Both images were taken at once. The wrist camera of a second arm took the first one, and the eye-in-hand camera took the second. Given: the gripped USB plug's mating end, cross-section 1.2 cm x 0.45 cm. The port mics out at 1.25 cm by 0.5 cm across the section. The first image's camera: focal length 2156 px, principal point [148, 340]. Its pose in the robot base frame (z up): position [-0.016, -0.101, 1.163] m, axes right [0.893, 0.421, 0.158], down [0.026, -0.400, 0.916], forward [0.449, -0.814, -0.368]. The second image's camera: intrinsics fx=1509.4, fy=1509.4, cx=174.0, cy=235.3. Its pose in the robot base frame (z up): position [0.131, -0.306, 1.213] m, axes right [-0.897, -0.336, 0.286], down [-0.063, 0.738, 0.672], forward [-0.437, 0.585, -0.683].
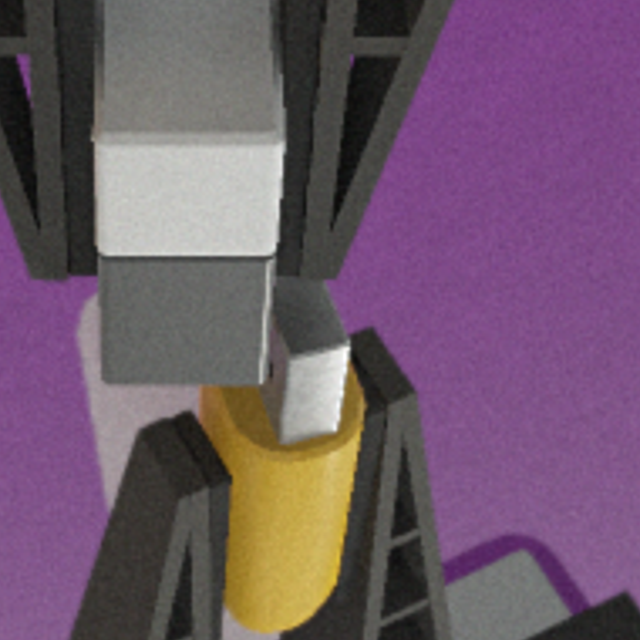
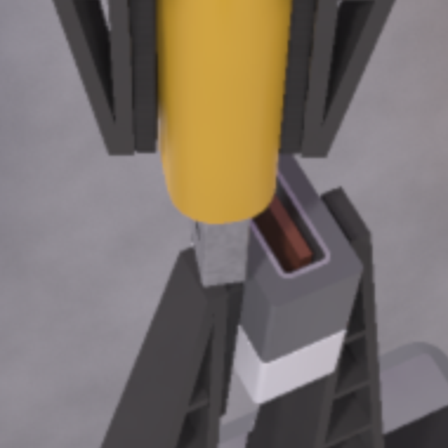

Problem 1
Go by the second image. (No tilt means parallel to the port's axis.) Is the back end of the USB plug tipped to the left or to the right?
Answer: left

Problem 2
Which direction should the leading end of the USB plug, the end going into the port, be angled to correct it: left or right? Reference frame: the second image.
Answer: left

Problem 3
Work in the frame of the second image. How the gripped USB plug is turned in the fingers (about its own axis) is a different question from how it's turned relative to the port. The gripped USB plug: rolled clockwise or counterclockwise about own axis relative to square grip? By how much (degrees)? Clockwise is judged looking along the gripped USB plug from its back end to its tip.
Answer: Counterclockwise, 11 deg

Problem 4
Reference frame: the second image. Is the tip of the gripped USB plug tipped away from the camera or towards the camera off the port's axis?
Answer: Towards

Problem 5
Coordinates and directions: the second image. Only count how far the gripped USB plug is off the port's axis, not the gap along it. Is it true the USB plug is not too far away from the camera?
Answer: Yes

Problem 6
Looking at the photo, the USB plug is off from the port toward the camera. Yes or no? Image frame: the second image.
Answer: Yes

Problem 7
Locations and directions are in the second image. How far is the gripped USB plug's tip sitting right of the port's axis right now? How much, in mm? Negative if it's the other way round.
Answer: -6.4

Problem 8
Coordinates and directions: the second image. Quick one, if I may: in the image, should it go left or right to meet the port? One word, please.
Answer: right

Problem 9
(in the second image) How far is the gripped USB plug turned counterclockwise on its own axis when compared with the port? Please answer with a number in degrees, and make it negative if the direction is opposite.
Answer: -16

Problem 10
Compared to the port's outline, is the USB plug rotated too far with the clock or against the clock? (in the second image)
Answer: with
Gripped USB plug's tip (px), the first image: [291, 280]
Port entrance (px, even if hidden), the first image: [182, 274]
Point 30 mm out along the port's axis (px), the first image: [177, 509]
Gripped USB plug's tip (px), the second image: [213, 237]
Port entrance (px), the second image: [278, 220]
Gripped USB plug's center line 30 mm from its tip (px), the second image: [220, 41]
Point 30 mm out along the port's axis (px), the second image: [308, 42]
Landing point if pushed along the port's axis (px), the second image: [213, 242]
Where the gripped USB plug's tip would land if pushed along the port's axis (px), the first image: [292, 269]

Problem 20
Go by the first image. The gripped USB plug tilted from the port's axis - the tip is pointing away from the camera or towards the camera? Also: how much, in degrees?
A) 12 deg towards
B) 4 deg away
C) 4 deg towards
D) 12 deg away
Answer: C

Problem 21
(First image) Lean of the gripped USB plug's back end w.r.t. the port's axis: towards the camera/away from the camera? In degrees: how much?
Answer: Away, 4 deg
